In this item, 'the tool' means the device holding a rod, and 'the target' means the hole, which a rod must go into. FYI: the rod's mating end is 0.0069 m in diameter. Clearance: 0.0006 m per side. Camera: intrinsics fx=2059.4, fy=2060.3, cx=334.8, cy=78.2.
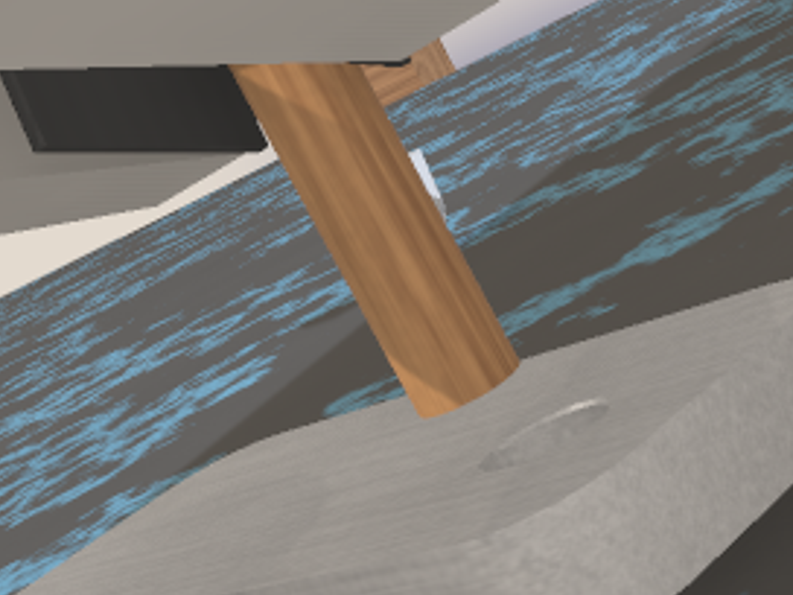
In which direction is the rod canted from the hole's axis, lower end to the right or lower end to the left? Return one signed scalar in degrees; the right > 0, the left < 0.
1
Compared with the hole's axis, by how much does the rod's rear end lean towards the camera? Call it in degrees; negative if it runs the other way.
3
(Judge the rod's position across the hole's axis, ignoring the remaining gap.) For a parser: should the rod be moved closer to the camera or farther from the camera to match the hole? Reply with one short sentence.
It should be moved closer to the camera.
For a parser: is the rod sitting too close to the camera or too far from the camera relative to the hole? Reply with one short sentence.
It is too far from the camera.
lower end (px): (469, 388)
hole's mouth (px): (544, 434)
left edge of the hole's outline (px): (483, 466)
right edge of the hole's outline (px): (606, 402)
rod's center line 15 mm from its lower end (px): (351, 170)
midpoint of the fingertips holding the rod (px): (310, 56)
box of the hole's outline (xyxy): [483, 400, 606, 469]
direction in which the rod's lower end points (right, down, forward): [0.48, 0.88, 0.06]
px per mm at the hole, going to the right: 17.0
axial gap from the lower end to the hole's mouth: 3.9 mm
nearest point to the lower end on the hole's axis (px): (514, 375)
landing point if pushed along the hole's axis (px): (499, 445)
